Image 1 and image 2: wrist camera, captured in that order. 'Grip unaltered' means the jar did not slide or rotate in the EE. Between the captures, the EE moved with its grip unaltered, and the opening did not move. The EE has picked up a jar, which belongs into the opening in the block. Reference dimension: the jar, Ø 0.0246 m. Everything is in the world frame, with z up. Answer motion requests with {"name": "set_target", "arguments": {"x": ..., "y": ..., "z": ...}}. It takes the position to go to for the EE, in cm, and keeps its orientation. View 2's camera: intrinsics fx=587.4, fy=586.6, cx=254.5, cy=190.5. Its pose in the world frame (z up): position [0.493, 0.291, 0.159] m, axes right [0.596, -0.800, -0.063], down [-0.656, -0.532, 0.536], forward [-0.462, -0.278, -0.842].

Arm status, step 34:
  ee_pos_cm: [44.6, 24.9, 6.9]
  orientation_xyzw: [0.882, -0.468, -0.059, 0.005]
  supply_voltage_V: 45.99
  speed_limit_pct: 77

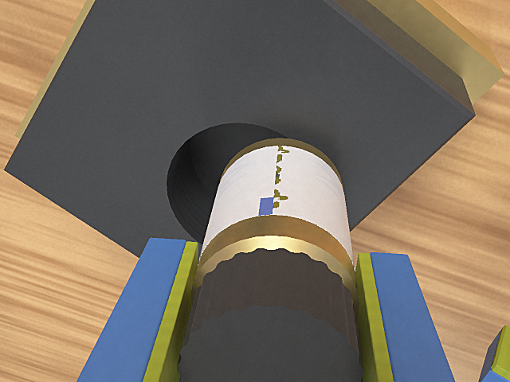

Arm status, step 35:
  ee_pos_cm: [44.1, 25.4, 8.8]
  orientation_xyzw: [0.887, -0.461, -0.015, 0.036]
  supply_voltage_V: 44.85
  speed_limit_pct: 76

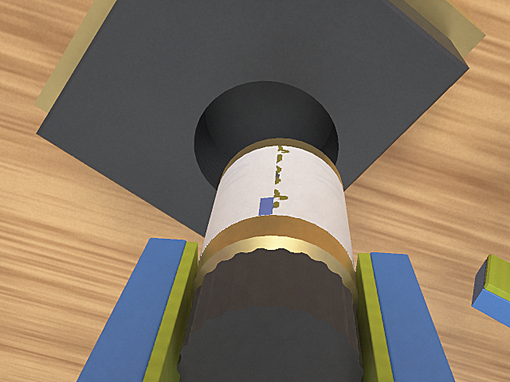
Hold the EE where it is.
{"name": "set_target", "arguments": {"x": 44.1, "y": 25.4, "z": 8.8}}

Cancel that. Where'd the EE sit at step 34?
[44.6, 24.9, 6.9]
